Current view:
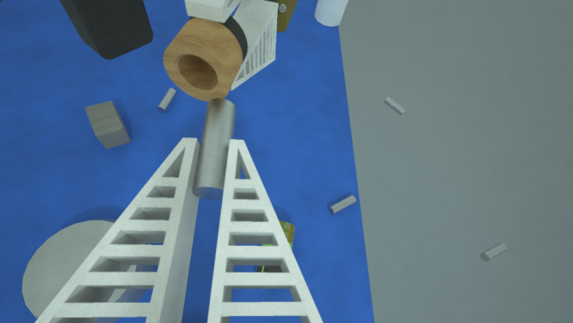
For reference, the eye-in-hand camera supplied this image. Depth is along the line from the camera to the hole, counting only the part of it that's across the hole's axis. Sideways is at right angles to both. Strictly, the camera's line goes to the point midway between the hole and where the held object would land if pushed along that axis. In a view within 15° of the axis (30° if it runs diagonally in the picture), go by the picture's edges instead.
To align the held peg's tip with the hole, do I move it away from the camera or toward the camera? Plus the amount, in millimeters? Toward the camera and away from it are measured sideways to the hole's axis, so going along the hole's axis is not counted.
Toward, 6.9 mm

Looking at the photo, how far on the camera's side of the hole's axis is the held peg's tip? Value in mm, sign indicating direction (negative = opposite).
-6.9

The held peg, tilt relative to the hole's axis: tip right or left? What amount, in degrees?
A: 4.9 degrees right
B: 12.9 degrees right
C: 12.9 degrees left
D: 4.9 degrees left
C

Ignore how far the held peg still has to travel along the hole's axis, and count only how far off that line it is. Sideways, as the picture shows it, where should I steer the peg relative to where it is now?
Further left

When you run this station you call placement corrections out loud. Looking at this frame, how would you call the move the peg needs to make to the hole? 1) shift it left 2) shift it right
1
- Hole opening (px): [197, 75]
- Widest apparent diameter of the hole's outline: 45 px
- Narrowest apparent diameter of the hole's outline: 28 px
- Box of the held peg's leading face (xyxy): [207, 98, 236, 117]
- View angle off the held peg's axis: 49.3 degrees
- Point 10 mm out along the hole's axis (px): [185, 93]
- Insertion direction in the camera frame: [0.21, -0.84, 0.50]
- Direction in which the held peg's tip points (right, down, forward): [0.00, -0.89, 0.45]
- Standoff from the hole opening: 1.6 mm
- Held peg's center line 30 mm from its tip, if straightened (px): [192, 169]
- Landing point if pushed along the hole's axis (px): [223, 105]
